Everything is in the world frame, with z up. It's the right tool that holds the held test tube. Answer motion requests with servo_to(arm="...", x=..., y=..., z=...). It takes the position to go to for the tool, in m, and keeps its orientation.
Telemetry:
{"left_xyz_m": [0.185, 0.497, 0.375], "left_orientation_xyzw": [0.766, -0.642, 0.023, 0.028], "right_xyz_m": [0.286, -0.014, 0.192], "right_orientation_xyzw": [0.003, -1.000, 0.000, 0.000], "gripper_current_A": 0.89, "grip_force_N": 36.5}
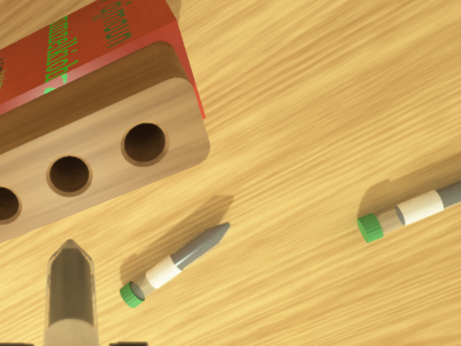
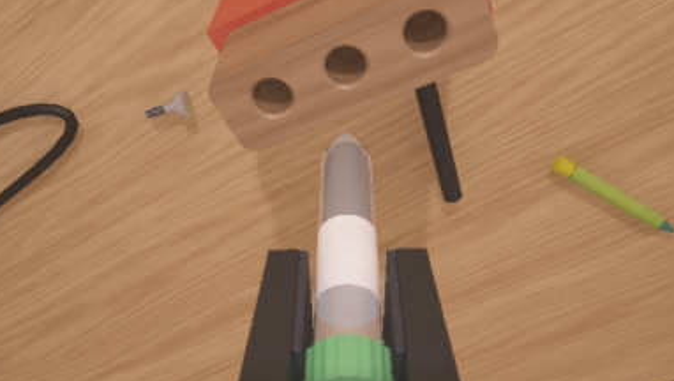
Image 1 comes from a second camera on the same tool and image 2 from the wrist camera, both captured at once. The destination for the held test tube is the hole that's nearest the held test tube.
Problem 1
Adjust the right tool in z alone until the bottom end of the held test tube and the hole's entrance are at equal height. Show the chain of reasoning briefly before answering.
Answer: Now at [0.286, -0.014, 0.192]
Move by [0.000, 0.000, -0.036]
x: 0.286 + 0.000 = 0.286
y: -0.014 + 0.000 = -0.014
z: 0.192 - 0.036 = 0.156
Final answer: servo_to(arm="right", x=0.286, y=-0.014, z=0.156)
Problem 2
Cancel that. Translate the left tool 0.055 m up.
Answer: servo_to(arm="left", x=0.185, y=0.497, z=0.430)
